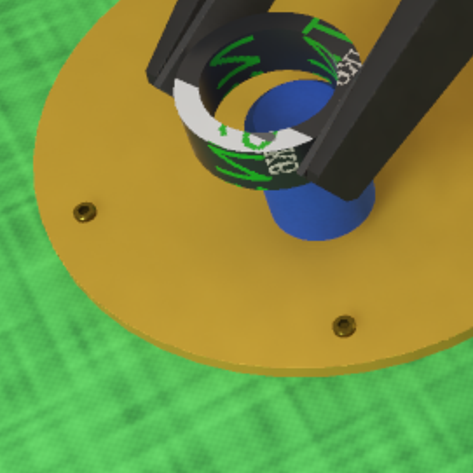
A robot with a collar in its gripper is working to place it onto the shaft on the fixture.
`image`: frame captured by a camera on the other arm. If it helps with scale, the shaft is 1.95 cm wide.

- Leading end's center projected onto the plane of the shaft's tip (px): (282, 128)
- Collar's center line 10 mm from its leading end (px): (268, 80)
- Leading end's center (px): (280, 119)
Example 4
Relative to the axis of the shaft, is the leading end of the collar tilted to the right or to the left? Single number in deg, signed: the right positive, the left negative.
0
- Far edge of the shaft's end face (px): (289, 82)
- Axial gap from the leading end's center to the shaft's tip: 2 mm
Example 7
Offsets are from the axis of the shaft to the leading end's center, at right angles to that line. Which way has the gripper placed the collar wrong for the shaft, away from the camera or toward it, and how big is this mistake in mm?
Toward the camera, 2 mm.
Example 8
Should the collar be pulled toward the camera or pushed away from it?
pushed
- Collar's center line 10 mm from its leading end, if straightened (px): (268, 80)
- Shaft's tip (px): (298, 113)
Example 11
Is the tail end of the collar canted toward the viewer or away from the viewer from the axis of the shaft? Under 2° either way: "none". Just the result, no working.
none
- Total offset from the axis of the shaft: 4 mm
